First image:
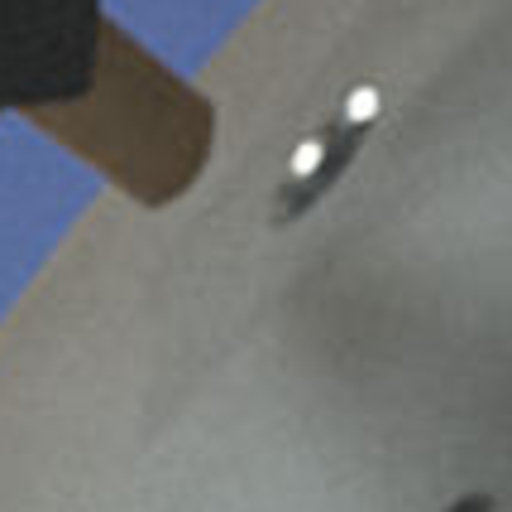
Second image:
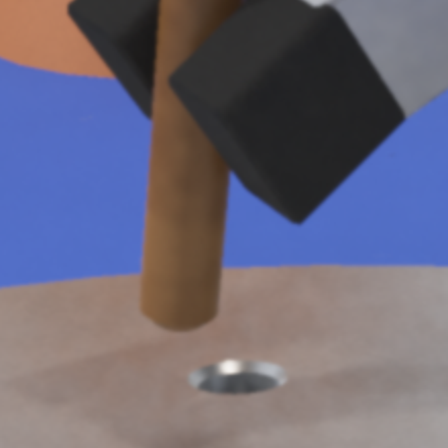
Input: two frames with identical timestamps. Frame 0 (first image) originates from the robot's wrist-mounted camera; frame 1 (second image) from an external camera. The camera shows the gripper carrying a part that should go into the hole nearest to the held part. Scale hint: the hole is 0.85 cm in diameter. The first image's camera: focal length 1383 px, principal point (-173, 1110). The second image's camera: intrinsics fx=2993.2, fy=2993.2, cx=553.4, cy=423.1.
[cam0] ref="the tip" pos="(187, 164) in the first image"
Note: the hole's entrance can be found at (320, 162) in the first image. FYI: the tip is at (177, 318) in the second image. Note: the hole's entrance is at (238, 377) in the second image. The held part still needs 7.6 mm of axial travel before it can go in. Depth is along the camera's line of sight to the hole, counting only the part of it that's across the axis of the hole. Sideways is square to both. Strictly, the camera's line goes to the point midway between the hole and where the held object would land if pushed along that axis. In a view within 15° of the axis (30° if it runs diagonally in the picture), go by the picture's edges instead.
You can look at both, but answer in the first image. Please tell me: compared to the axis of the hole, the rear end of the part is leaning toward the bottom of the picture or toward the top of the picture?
down
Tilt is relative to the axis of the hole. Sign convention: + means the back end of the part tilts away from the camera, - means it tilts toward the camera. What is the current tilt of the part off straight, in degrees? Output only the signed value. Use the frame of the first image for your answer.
-12
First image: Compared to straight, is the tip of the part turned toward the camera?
No
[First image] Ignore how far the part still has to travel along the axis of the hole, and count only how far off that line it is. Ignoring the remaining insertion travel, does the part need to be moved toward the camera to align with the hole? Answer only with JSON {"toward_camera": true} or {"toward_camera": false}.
{"toward_camera": true}
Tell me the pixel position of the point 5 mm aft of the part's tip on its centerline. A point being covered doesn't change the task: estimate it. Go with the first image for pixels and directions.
(140, 127)
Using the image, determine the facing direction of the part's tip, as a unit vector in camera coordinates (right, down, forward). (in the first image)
[0.84, 0.21, 0.50]
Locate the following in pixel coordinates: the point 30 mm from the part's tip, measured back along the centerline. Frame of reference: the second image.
(199, 46)
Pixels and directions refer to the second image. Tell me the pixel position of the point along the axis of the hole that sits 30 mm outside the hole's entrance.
(225, 93)
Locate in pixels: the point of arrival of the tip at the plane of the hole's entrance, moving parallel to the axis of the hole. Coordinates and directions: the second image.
(181, 388)
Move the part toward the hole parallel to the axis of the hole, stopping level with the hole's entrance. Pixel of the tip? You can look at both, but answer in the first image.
(255, 228)
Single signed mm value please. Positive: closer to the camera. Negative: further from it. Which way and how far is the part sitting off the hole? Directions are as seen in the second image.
3
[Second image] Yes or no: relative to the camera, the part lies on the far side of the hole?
No
